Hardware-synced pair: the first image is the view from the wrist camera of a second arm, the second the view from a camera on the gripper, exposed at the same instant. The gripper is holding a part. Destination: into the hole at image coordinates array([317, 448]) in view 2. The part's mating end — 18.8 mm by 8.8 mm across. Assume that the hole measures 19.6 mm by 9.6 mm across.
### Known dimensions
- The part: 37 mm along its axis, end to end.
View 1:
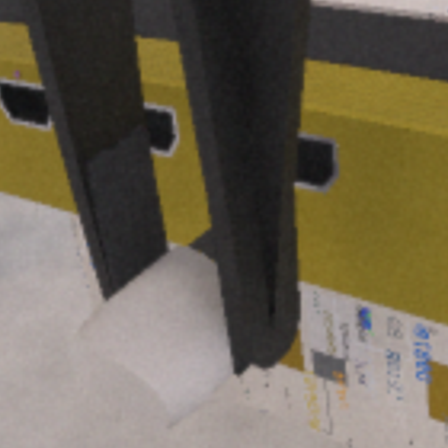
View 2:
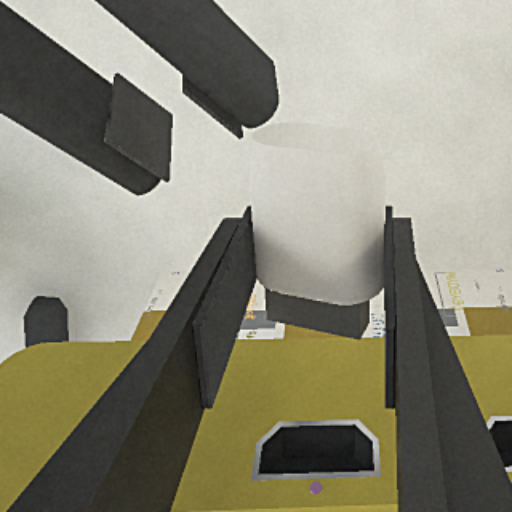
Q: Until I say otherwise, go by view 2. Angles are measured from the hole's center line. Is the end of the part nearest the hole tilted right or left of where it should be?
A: right
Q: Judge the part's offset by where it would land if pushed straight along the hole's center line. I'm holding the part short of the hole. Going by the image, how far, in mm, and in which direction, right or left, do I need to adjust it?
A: 0.7 mm, left
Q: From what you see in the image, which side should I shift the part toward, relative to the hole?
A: The left
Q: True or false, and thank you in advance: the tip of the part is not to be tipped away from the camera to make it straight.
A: False
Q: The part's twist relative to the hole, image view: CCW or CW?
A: CW
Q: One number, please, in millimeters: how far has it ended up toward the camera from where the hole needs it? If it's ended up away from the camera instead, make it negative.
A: -15.7 mm
